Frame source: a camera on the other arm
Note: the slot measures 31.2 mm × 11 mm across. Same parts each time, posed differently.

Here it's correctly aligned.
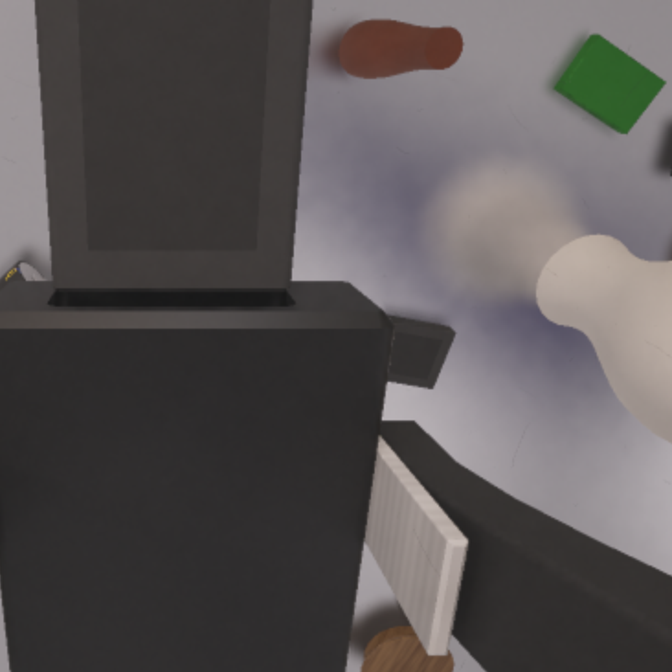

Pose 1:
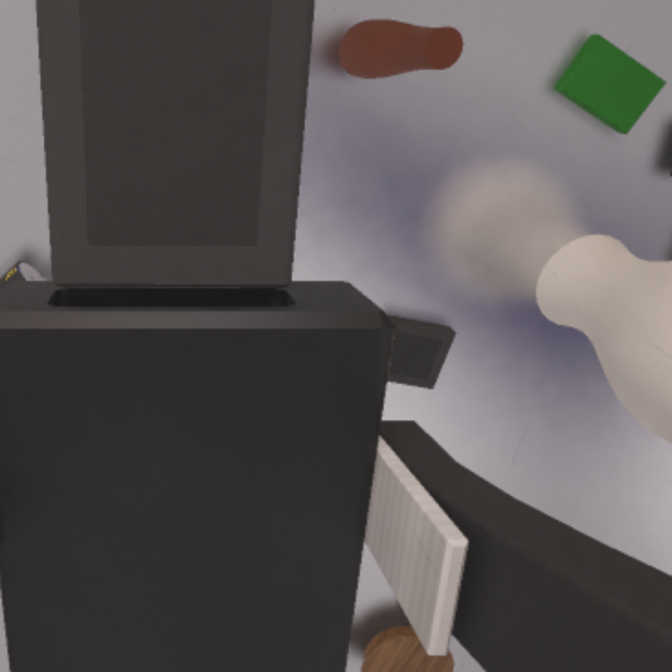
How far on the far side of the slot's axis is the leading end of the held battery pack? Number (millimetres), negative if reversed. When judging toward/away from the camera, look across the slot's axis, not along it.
-0.1

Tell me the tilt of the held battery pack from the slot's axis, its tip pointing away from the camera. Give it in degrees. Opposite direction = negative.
0

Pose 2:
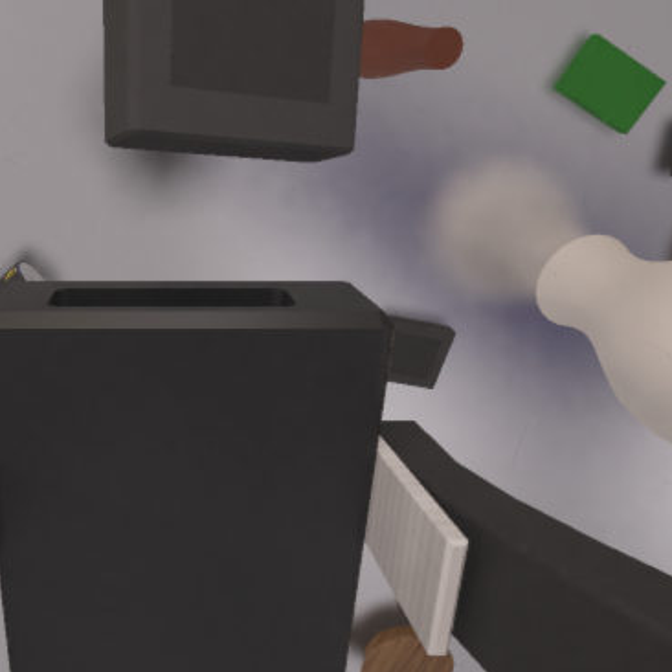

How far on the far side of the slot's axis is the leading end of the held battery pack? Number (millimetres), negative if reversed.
+0.4

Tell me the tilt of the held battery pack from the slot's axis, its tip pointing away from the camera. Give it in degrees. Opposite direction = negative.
-11

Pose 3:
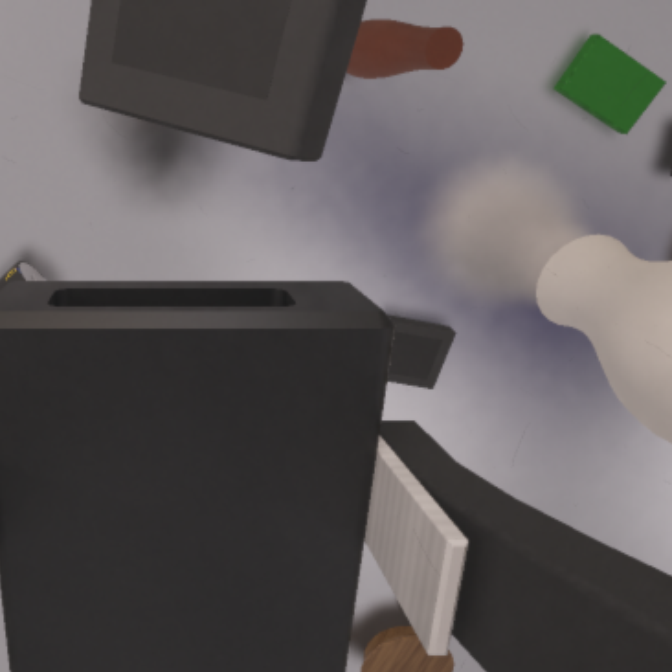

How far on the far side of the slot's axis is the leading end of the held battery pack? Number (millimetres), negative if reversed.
+0.7

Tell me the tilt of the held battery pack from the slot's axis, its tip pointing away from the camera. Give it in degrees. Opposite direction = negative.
+4

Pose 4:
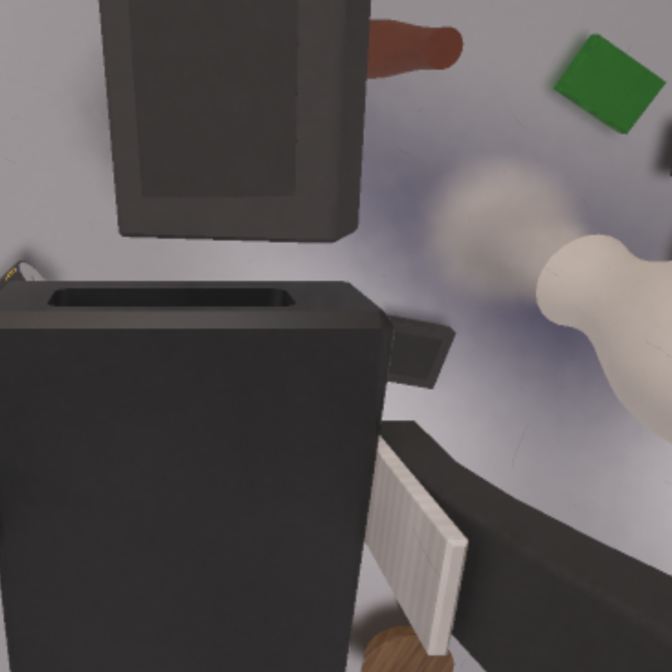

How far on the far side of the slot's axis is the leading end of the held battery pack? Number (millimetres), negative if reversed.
+0.8

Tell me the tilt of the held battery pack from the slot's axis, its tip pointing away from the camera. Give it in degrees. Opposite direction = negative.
+1
